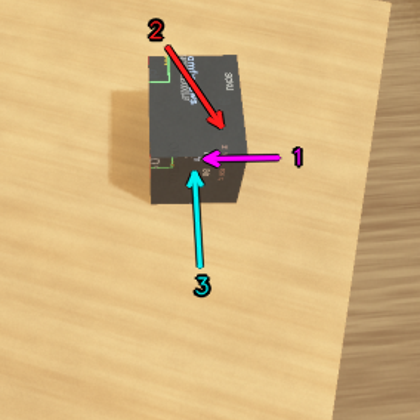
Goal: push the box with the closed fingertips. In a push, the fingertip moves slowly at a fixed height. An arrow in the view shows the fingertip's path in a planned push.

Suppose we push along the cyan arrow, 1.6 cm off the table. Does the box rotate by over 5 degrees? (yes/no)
no

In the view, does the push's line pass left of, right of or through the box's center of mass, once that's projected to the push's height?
Through it

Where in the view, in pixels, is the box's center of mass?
(193, 130)

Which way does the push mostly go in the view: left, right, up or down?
up
